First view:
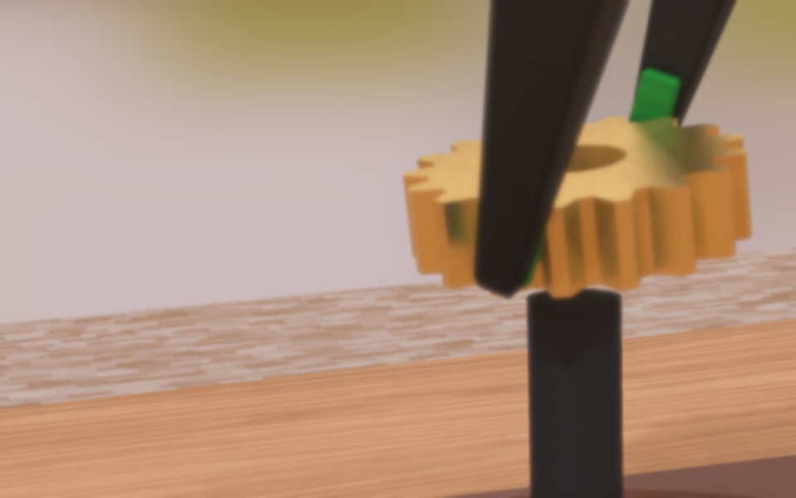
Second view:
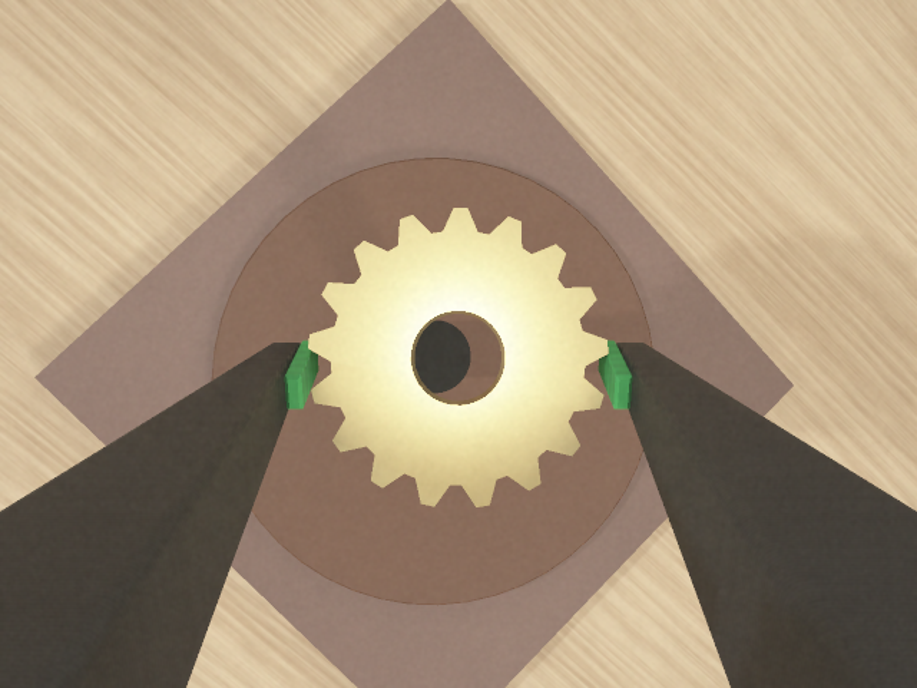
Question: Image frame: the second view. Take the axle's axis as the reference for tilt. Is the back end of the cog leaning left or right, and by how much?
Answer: Left, 9°
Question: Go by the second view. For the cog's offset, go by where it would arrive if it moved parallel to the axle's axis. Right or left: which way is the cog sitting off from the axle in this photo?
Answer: right
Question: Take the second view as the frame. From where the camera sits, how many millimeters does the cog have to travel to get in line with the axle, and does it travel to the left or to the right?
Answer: 3 mm, to the left
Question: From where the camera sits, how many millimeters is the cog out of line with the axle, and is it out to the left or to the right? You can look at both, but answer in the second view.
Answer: 3 mm, to the right
